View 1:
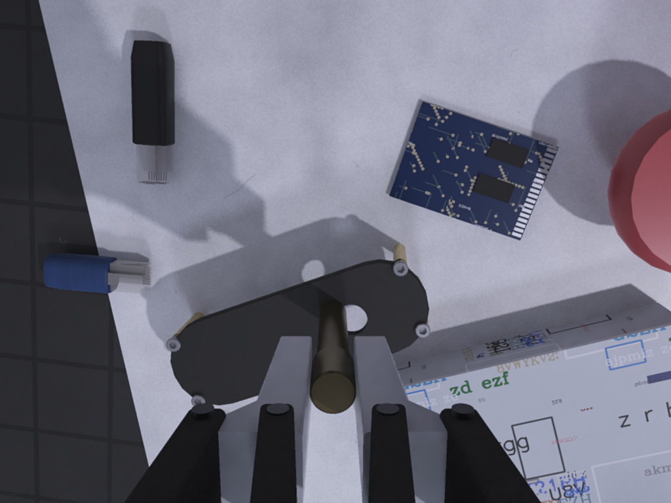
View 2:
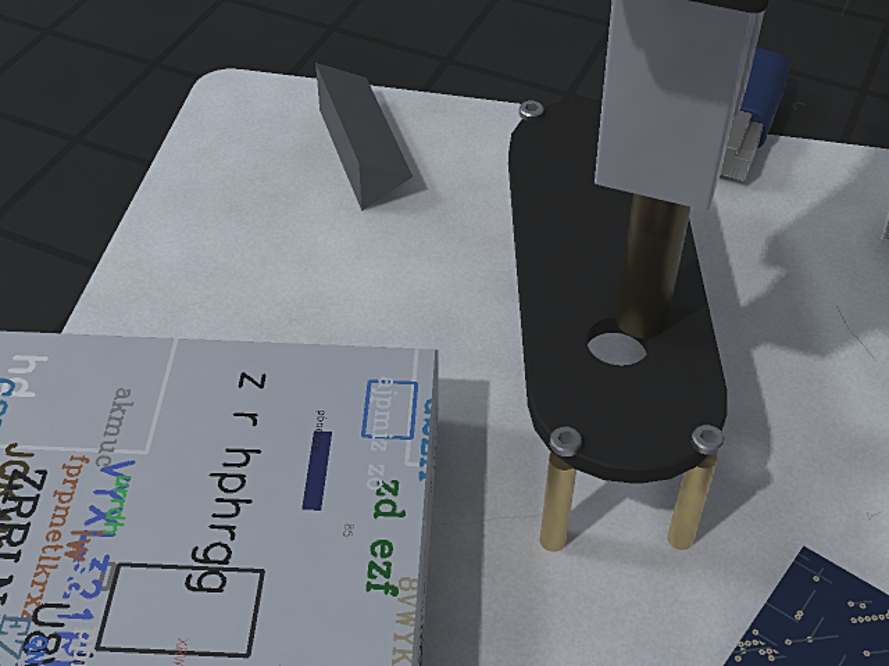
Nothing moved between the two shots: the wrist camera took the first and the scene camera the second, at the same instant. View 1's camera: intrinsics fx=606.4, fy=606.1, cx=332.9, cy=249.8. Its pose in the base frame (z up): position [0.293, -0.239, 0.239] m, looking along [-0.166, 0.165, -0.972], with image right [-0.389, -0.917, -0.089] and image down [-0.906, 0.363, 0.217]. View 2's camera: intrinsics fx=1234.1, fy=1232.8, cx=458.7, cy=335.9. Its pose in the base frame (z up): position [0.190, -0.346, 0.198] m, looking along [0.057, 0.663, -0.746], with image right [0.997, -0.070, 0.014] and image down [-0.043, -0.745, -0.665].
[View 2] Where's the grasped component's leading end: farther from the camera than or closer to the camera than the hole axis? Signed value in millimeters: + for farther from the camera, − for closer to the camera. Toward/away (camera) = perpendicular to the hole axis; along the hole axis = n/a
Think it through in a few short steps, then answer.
View 2: leading end at [641, 317], hole at [618, 341]
View 1: leading end at [333, 313], hole at [351, 320]
Let g be the gap along the axis, d the offset away from view 2's camera, and s the offset to the right in view 2
s ≈ 3.4 mm
In view 2 it looks 5.0 mm out along the axis: 0.67 g + 0.74 d - 0.01 s = 5.0
In view 1 it looks -7.0 mm across the axis (right is positive): -0.96 d - 0.27 s = -7.0
Solving: g = 0.5 mm, d = 6.3 mm
=> 6.3
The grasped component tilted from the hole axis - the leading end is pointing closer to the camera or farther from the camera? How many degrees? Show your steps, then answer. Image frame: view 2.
If it were straight, the grasped component would be seen about 43° from end-on
It's seen about 38° from end-on
Its back end leans 43 - 38 = 5° closer to the camera, so its leading end points farther from the camera
=> Farther, 5°
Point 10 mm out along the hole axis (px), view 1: [349, 329]
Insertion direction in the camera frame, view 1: [0.09, -0.22, 0.97]
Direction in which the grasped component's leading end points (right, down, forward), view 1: [0.00, -0.21, 0.98]
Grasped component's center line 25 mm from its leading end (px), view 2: [657, 226]
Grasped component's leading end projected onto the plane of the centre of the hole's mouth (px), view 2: [641, 319]
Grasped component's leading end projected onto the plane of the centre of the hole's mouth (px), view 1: [333, 312]
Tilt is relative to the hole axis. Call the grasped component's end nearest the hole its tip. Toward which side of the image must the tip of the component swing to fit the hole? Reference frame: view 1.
Right
